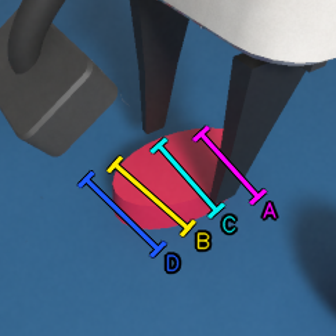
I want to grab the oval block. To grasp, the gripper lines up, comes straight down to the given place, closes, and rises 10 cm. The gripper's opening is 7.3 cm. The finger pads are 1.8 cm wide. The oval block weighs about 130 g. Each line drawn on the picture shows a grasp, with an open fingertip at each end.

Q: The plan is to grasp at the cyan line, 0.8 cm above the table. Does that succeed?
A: Yes.
